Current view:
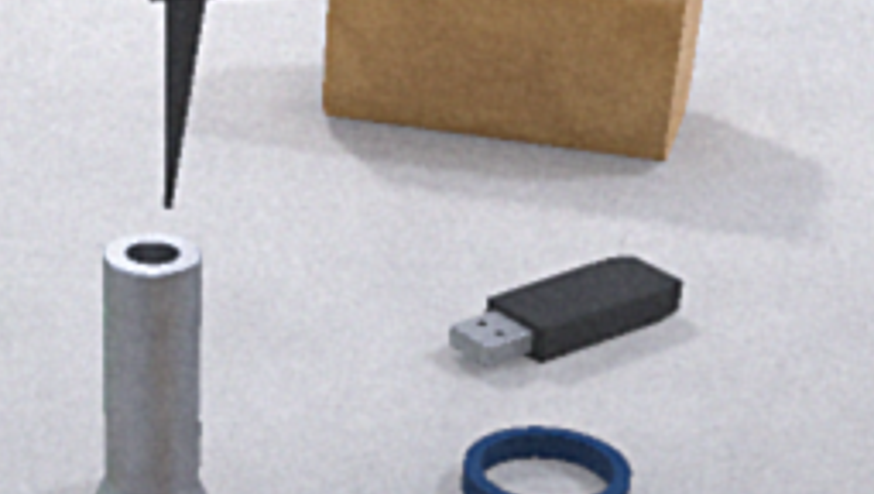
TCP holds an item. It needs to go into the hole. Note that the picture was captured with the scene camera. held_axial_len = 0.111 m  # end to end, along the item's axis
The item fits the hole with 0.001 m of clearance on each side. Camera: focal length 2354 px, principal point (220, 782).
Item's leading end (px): (167, 207)
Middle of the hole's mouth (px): (152, 253)
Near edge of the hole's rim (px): (152, 265)
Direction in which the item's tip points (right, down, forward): [-0.09, 0.76, 0.65]
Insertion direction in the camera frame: [-0.02, 0.80, 0.60]
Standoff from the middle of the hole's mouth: 6.4 mm
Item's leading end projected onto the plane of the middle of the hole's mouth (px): (167, 248)
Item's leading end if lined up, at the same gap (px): (152, 211)

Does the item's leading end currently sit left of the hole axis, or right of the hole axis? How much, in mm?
Right, 2.2 mm

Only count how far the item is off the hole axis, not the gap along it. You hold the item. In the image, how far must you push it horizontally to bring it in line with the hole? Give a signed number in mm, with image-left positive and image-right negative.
+2.2 mm

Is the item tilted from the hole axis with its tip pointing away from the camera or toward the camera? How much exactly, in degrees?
Away, 3°

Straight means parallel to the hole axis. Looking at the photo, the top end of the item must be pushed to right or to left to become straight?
left
